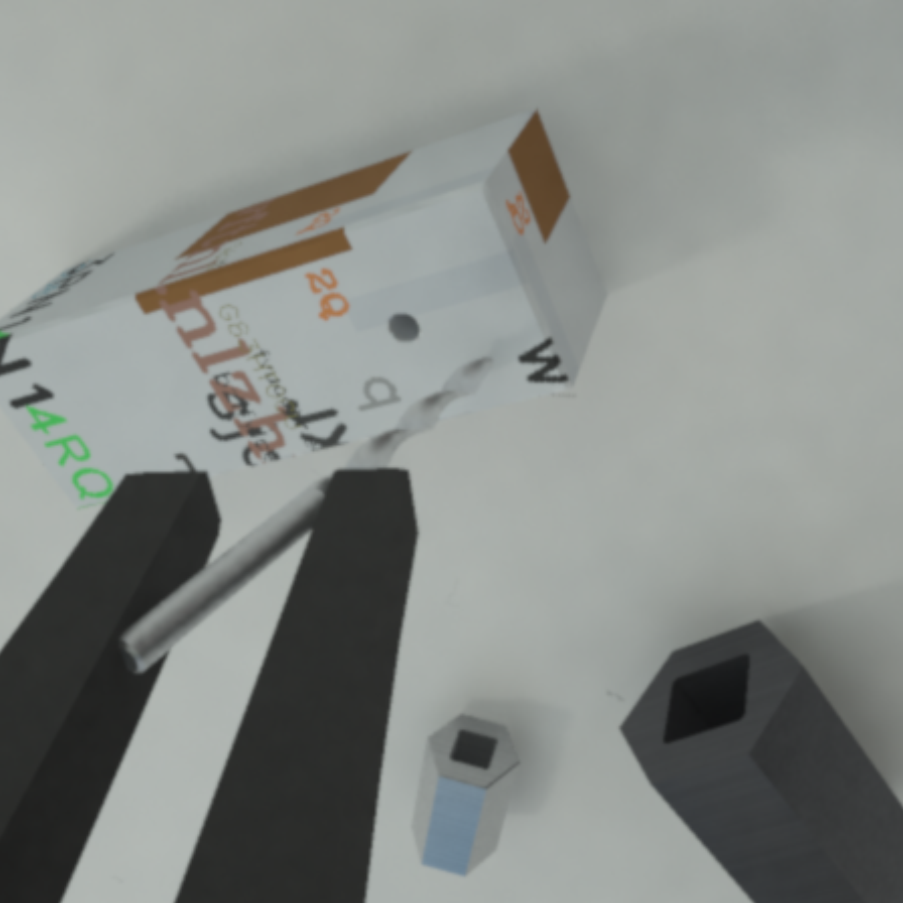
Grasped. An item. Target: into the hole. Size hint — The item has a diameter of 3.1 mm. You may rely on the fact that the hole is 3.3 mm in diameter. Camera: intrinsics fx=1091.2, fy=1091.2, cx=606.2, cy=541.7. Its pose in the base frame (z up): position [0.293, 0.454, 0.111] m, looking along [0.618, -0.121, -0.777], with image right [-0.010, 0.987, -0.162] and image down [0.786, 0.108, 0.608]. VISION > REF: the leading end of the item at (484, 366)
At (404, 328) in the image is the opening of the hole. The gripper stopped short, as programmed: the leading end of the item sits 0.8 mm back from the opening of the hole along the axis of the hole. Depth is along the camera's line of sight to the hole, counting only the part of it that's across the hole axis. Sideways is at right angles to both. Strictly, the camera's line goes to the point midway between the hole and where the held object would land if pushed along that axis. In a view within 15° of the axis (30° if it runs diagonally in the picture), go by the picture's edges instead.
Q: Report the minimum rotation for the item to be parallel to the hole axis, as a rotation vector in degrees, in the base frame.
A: [-18, 0, 0]
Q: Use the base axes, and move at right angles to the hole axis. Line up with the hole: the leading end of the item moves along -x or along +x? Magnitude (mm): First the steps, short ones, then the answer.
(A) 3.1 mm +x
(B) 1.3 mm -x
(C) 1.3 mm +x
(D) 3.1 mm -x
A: Move right ≈ -9.0 mm, along [0.51, 0.86, 0.00]
Move to the far side ≈ 1.7 mm, along [0.86, -0.51, 0.00]
x: -9.0 × 0.51 + 1.7 × 0.86 = -3.1 mm
So: D
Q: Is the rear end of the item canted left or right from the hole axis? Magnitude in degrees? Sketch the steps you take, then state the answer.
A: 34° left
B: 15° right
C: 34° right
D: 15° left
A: Leading end at (484, 366)
30 mm back along its center line: (294, 520)
If it were straight, that would be at (394, 542)
The difference has a component of 96.7 px left
At about 12.25 px/mm, that's 96.7 / 12.25 = 7.9 mm
Its rear end leans asin(7.9 / 30) = 15° that way, so its leading end points right
So: D
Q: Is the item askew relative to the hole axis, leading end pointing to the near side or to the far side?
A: Near side
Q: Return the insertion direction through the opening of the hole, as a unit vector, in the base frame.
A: [0.00, 0.00, -1.00]
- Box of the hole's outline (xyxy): [388, 313, 419, 342]
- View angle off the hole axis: 33°
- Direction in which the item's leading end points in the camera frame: [0.46, -0.55, 0.70]
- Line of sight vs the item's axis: 44°
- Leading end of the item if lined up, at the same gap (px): (401, 331)
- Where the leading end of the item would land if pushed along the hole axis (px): (486, 362)
